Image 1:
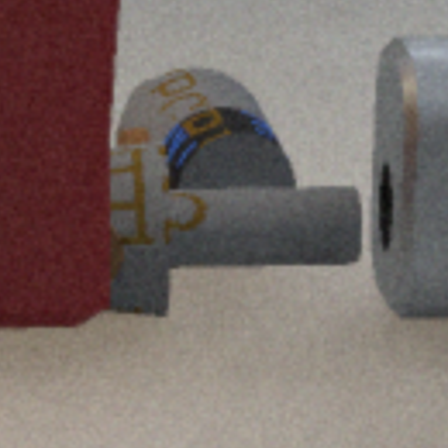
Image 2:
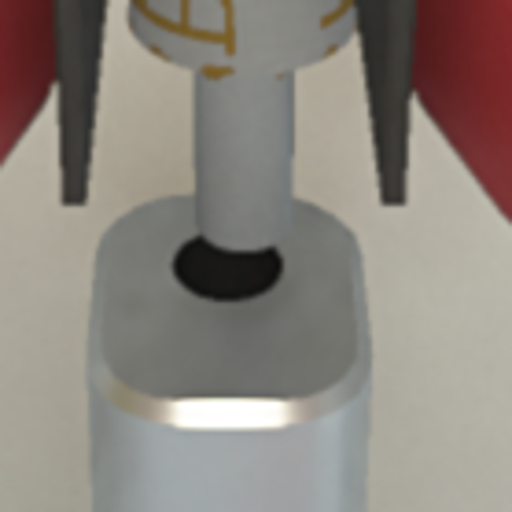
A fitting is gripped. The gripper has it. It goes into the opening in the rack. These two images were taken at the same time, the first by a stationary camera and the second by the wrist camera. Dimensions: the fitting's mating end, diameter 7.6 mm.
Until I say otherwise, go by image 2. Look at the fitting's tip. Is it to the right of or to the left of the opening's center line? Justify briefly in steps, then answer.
Leading end at (244, 221), opening at (227, 264)
Gap along the axis ≈ 2.5 mm
Pushed straight in, it lands at (243, 247)
Its miss has a component of 16.1 px to the right
Scale that way ≈ 12.96 px/mm
Offset = 16.1 / 12.96 = 1.2 mm
So: right
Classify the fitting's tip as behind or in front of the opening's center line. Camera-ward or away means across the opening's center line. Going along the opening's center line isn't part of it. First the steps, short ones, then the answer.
Image 2: leading end at (244, 221), opening at (227, 264)
Image 1: leading end at (356, 225), opening at (385, 207)
Let g be the gap along the axis, d the offset away from image 2's camera, and s the offset to the right in image 2
s ≈ 1.2 mm
In image 2 it looks 3.2 mm out along the axis: 0.78 g + 0.63 d = 3.2
In image 1 it looks 1.7 mm across the axis (down is positive): 0.97 d - 0.25 s = 1.7
Solving: g = 2.4 mm, d = 2.1 mm
So: behind
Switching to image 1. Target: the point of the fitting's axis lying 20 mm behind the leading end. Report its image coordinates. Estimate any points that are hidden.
(148, 229)
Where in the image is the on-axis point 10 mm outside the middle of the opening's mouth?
(280, 207)
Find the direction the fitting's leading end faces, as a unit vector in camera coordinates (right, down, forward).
[1.00, -0.02, -0.03]
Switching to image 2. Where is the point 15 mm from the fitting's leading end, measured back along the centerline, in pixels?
(243, 54)
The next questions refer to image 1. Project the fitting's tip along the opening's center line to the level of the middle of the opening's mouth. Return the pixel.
(382, 225)
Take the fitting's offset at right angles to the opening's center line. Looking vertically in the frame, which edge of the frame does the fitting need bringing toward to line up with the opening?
The top edge
